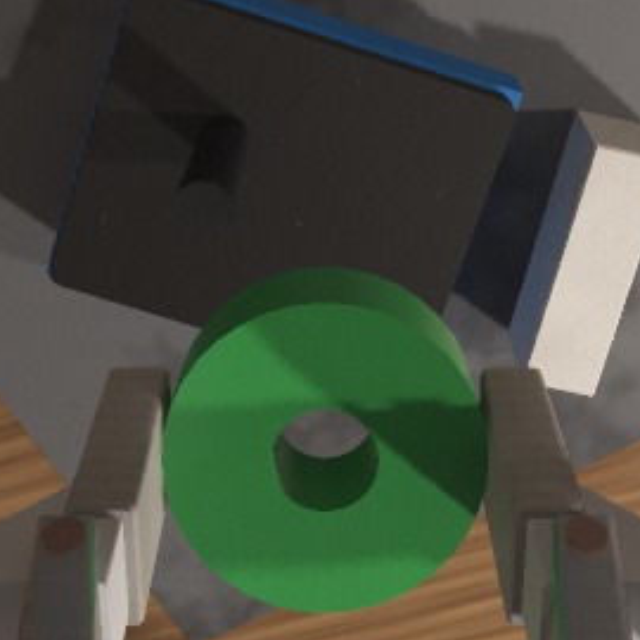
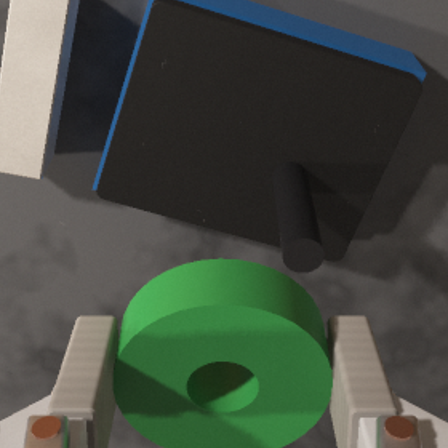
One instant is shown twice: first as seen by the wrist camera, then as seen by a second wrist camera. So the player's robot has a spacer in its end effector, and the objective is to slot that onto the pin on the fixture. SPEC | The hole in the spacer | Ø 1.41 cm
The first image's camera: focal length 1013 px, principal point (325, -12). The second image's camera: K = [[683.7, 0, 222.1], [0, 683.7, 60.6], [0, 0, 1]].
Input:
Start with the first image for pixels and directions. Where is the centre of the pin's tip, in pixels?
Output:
(202, 211)
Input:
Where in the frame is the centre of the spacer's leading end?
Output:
(325, 411)
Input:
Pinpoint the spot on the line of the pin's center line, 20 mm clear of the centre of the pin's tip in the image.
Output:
(188, 259)
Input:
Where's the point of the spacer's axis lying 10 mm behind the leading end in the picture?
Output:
(325, 450)
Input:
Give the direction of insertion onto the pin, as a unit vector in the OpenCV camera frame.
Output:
[0.00, -0.17, 0.99]
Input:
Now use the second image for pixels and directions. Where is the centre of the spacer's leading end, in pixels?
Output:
(222, 336)
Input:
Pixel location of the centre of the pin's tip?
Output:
(303, 256)
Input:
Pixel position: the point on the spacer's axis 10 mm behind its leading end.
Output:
(222, 377)
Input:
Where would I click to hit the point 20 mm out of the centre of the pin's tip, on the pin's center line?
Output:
(312, 307)
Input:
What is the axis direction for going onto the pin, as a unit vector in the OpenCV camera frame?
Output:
[0.00, -0.37, 0.93]
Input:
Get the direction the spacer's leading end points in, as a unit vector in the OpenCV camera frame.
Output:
[0.00, -0.43, 0.90]
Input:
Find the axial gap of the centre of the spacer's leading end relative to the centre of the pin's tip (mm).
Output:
43
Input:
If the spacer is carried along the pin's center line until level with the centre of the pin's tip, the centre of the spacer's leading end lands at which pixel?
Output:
(222, 217)
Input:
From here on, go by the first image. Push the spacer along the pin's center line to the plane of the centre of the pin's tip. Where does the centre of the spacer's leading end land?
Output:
(325, 275)
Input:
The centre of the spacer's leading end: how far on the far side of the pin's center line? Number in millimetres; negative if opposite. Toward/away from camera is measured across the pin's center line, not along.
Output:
9
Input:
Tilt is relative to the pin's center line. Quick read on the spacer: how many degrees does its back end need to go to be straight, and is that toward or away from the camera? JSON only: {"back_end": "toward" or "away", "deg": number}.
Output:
{"back_end": "away", "deg": 3}
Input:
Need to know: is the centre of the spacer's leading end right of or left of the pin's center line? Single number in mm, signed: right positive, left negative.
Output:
24
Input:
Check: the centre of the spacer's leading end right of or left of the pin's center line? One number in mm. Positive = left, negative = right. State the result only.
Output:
-24
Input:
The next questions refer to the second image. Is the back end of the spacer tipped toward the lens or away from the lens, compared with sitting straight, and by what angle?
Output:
Away from the lens, 3°
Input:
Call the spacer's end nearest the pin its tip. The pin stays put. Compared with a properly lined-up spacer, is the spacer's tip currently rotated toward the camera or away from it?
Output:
The tip is rotated 3° toward the camera.
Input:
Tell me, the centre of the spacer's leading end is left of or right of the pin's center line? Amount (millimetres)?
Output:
21 mm left
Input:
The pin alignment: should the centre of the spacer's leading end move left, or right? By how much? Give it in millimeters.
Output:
21 mm right
